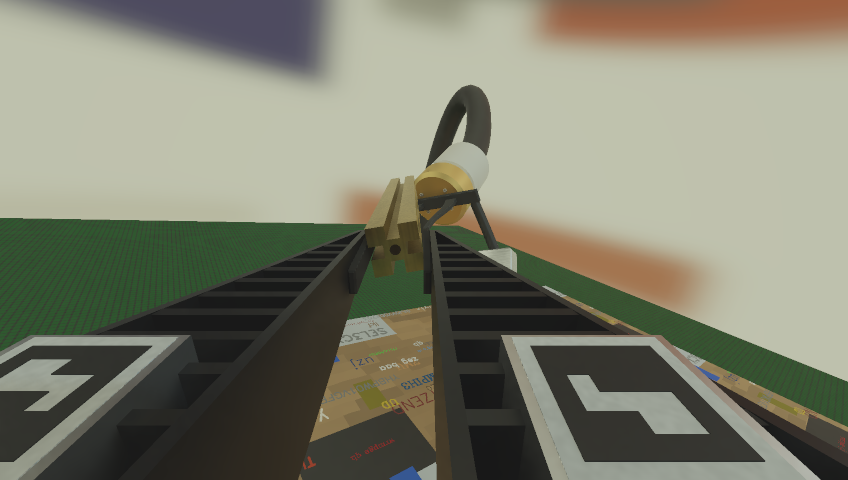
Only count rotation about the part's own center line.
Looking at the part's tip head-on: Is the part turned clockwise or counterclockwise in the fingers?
Clockwise

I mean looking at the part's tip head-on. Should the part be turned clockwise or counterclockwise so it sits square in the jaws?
Counterclockwise

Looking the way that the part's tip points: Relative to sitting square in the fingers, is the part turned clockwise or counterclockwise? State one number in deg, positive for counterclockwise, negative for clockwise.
9.3

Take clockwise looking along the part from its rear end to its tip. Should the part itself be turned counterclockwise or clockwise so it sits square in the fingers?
Clockwise
